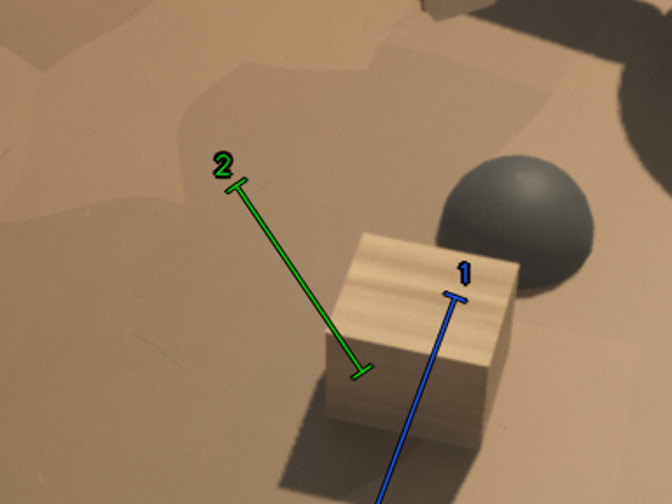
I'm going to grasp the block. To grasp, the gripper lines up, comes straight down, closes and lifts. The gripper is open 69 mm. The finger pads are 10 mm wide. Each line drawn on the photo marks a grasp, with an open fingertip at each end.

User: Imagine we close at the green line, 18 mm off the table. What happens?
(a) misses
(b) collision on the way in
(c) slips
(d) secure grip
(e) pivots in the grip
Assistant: b
